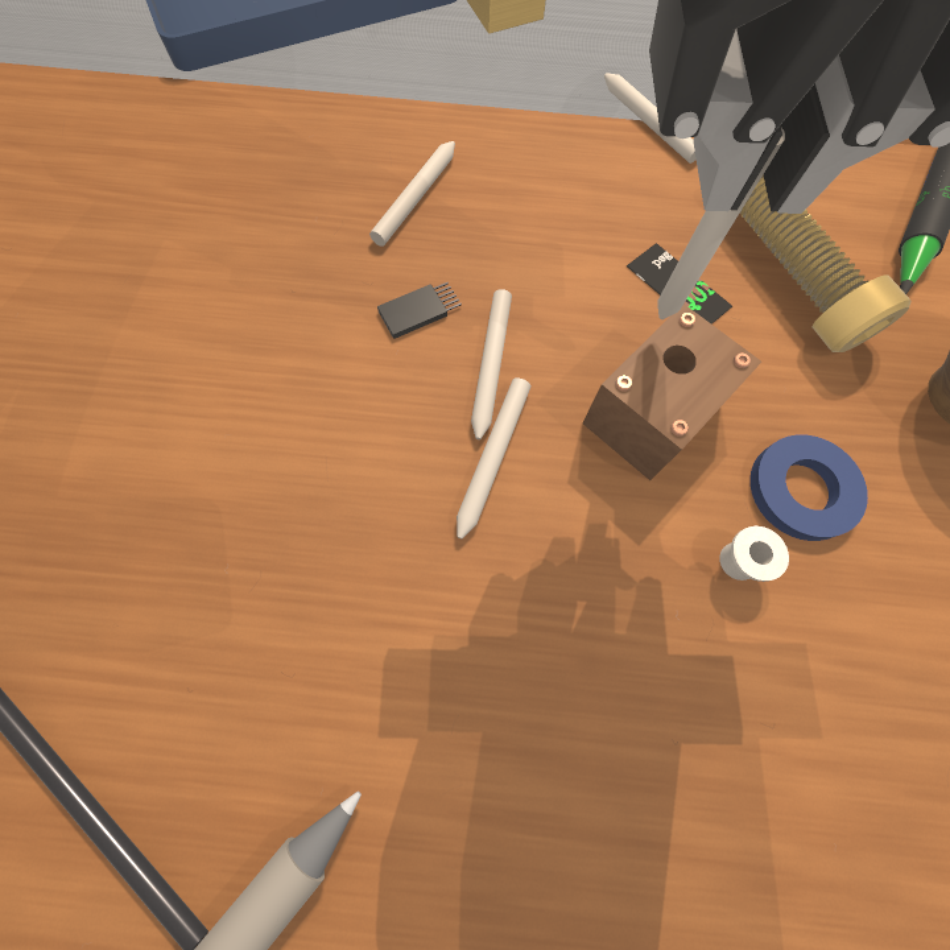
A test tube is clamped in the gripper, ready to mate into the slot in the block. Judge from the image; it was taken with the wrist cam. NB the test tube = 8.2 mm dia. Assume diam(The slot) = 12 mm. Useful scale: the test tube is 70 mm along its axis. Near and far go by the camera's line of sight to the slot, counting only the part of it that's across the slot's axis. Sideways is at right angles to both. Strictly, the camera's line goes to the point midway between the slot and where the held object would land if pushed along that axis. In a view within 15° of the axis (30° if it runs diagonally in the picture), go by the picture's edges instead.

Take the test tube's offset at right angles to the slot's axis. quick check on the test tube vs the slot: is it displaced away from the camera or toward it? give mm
away from the camera, 5.4 mm
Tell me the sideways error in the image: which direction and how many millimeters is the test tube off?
Left, 13.3 mm
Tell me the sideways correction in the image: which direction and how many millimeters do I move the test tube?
Right, 13.3 mm
